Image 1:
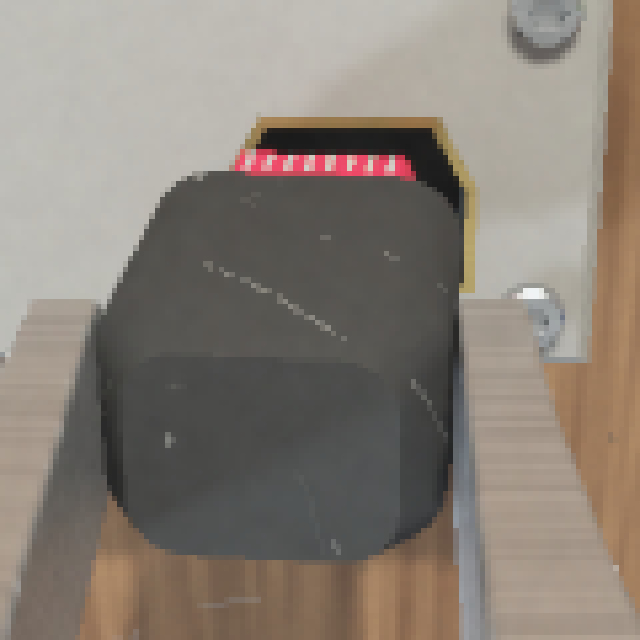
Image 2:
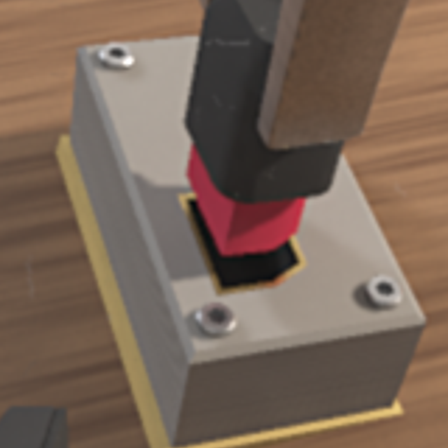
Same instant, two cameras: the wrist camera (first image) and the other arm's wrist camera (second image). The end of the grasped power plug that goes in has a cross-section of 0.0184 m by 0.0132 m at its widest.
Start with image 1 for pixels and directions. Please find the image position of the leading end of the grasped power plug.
x=323, y=231

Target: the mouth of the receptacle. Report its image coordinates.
x=348, y=206

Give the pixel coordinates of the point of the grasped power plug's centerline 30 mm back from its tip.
x=275, y=404

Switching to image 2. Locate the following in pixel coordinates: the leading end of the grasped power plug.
x=243, y=210

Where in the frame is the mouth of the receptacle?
x=245, y=237

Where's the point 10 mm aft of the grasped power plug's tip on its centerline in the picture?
x=254, y=161

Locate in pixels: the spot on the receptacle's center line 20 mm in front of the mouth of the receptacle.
x=265, y=146

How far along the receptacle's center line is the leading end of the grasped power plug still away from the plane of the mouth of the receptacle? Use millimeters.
4.1 mm

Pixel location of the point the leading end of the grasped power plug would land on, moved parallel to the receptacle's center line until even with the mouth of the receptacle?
x=239, y=228

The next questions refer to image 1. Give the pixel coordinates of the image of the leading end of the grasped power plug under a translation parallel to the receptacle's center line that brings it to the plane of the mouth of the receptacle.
x=324, y=210

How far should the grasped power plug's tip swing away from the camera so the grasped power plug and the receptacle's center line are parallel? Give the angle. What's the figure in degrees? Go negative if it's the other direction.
-3

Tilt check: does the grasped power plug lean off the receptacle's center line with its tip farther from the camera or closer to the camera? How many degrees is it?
farther, 3°

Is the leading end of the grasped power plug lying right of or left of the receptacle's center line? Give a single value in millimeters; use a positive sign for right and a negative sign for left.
-2.0

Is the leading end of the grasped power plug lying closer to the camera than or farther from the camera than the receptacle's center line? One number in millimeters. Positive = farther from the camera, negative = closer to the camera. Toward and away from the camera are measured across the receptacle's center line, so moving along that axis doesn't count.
0.4

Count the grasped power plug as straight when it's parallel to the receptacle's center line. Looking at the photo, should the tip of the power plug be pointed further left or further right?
It should be pointed further left.

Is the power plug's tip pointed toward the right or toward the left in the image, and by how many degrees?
Toward the right, 5°
